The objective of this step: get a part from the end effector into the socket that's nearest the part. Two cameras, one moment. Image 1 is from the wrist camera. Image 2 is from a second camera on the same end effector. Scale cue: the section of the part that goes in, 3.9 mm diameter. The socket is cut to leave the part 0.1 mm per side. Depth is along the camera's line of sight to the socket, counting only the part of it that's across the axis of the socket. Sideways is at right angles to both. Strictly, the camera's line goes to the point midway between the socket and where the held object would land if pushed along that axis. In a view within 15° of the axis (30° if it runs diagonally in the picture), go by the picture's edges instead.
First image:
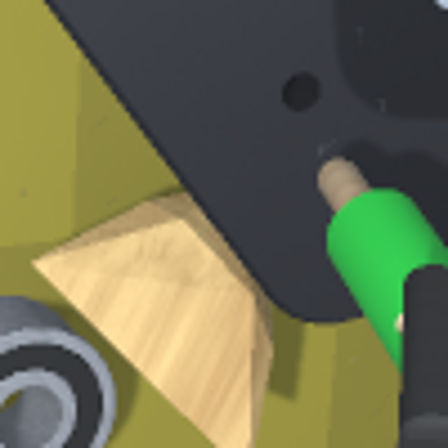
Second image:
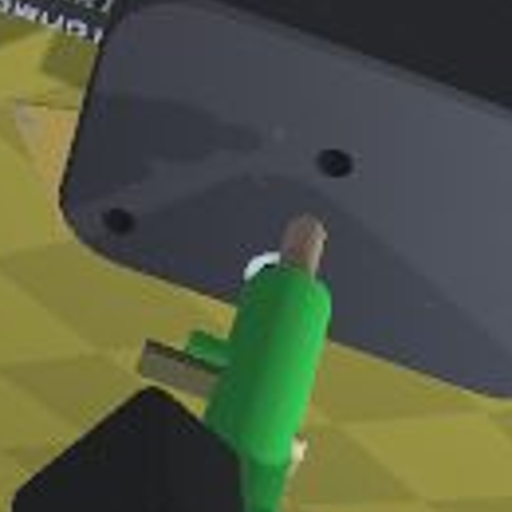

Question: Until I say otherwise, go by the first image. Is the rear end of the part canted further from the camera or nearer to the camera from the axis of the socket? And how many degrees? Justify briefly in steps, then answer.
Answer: Tip at x=333, y=171
10 mm back along its center line: x=369, y=226
If it were straight, that would be at x=372, y=221
The difference has a component of 2.0 px further from the camera
At about 9.19 px/mm, that's 2.0 / 9.19 = 0.2 mm
Its rear end leans asin(0.2 / 10) = 1° that way, so its tip points nearer to the camera
Answer: Further, 1°

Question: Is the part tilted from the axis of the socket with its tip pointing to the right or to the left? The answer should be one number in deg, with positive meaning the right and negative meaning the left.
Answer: 3
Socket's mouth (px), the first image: x=301, y=92
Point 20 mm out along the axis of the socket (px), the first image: x=374, y=181
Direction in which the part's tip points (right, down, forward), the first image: [-0.32, -0.50, 0.80]
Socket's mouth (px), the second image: x=334, y=163
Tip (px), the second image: x=308, y=225
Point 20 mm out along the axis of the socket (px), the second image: x=302, y=294
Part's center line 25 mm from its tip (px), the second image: x=257, y=402
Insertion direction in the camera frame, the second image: [0.28, -0.74, 0.61]
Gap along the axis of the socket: 12.7 mm
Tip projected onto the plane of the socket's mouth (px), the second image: x=328, y=144
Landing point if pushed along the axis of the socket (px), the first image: x=290, y=115

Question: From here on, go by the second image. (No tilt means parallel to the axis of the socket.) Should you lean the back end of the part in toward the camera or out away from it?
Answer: away

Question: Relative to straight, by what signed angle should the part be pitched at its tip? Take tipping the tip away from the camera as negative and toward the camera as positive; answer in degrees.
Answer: +3°

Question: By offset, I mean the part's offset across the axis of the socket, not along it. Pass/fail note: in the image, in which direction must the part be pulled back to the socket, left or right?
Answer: Right
